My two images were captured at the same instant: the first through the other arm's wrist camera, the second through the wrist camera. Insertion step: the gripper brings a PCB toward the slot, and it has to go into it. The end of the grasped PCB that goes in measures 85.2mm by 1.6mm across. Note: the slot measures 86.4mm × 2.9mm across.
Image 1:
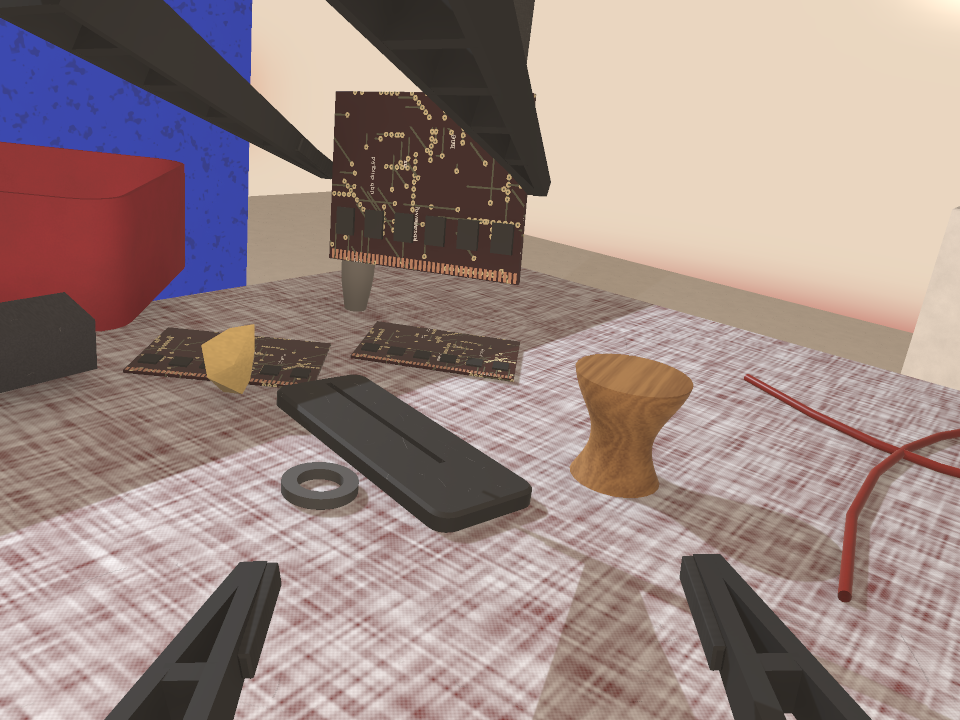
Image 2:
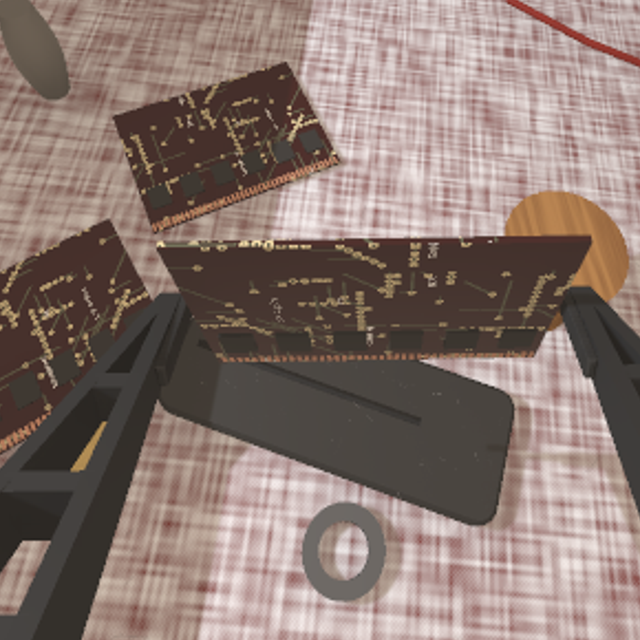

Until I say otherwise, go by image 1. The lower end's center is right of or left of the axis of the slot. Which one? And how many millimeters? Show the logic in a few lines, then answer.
Lower end at [417, 270], slot at [380, 419]
Gap along the axis ≈ 69.3 mm
Pushed straight in, it lands at [402, 439]
Its miss has a component of 23.3 px right
Scale that way ≈ 2.46 px/mm
Offset = 23.3 / 2.46 = 9.5 mm
Answer: Right, 9.5 mm
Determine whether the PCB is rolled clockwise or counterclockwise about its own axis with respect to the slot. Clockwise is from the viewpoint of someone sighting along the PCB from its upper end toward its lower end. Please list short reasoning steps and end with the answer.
Across its lower end, its midline runs from [334, 258] to [513, 284]
Matched to the slot, that would run from [358, 258] to [489, 285]
So it's rolled about 18° counterclockwise
Answer: Counterclockwise
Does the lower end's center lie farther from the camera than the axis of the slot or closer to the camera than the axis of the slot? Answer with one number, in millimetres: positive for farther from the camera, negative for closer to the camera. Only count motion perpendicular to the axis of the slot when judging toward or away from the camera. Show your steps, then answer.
Image 1: lower end at [417, 270], slot at [380, 419]
Image 2: lower end at [376, 357], slot at [307, 381]
Let g be the gap along the axis, d the offset away from image 1's camera, and s the offset to the right in image 1
s ≈ 9.5 mm
In image 1 it looks 55.8 mm out along the axis: 0.91 g + 0.41 d - 0.01 s = 55.8
In image 2 it looks 6.7 mm out along the axis: 0.21 g + 0.78 d + 0.59 s = 6.7
Solving: g = 69.2 mm, d = -17.2 mm
Answer: -17.2
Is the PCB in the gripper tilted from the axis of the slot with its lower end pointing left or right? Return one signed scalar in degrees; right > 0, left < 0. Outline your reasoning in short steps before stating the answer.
Lower end at [417, 270]
50 mm back along its center line: [426, 131]
If it were straight, that would be at [430, 131]
The difference has a component of 4.2 px left
At about 2.84 px/mm, that's 4.2 / 2.84 = 1.5 mm
Its upper end leans asin(1.5 / 50) = 2° that way, so its lower end points right
Answer: 2
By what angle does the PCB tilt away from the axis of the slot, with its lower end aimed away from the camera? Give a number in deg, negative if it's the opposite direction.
-8
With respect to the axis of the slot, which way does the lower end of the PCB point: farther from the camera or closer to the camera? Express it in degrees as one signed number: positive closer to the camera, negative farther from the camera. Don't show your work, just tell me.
8
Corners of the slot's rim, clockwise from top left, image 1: [326, 384], [331, 383], [444, 460], [438, 462]
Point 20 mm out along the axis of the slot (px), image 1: [384, 374]
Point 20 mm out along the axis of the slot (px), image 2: [308, 368]
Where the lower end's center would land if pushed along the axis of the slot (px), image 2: [356, 407]
